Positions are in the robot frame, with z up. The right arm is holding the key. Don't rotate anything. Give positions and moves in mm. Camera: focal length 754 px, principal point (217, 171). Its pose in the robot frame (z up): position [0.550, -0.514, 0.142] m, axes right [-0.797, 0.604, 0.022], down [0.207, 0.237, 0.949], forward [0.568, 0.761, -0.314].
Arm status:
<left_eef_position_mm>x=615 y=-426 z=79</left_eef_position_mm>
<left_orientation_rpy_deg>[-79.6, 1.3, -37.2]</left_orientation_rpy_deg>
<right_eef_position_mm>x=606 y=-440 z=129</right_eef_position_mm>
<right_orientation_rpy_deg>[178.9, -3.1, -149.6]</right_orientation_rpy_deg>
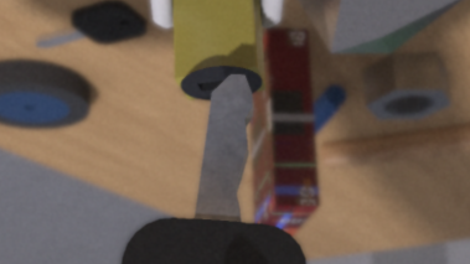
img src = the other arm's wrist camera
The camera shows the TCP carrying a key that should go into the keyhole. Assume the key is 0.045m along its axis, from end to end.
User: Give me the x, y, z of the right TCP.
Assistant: x=606 y=-440 z=129
